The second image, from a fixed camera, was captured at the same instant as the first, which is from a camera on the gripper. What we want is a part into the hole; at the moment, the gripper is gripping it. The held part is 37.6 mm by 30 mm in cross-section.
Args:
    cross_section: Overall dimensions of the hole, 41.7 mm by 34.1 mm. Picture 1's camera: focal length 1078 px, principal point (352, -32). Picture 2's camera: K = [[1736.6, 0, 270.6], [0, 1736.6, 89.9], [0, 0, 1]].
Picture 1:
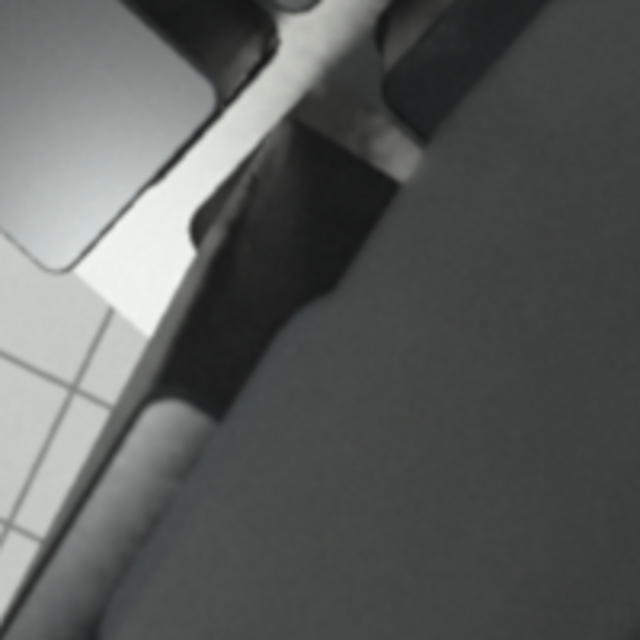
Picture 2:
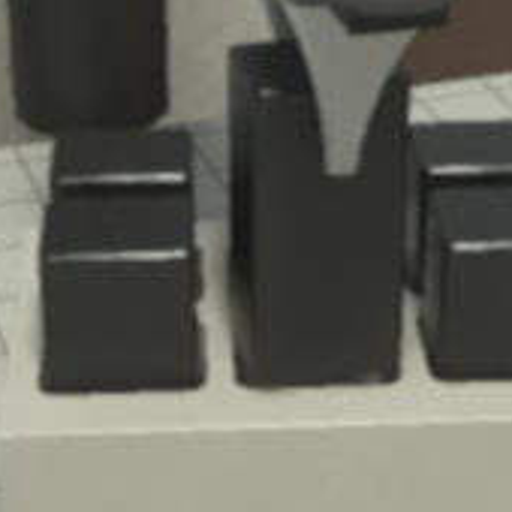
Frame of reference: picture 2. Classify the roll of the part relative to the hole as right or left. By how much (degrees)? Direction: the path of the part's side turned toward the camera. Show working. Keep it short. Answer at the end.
Across its tip, its midline runs from (244, 358) to (383, 339)
Matched to the hole, that would run from (242, 351) to (386, 346)
So it's rolled about 11° right
Answer: Right, 11°

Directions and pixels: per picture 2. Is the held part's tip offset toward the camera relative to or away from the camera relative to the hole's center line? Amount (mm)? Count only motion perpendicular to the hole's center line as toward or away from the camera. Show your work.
Picture 2: tip at (314, 349), hole at (314, 349)
Picture 1: tip at (342, 262), hole at (355, 245)
Let g be the gap along the axis, d the offset away from picture 2's camera, and s the offset to the right in picture 2
s ≈ 0.1 mm
In picture 2 it looks 0.2 mm out along the axis: 0.84 g + 0.54 d = 0.2
In picture 1 it looks 2.5 mm out along the axis: 0.36 g - 0.72 d + 0.59 s = 2.5
Solving: g = 1.8 mm, d = -2.5 mm
Answer: Toward, 2.5 mm
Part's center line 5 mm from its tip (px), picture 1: (340, 275)
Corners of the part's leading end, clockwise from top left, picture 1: (286, 115), (501, 246), (397, 405), (186, 277)
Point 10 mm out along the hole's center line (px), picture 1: (351, 272)
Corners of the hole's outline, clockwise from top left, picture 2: (229, 317), (389, 312), (405, 385), (234, 390)
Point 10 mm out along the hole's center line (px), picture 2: (314, 315)
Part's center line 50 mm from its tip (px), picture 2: (316, 170)
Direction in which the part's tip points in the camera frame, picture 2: [0.00, 0.91, 0.40]
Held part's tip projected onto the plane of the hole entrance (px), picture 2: (314, 355)
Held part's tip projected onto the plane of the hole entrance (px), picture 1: (343, 257)
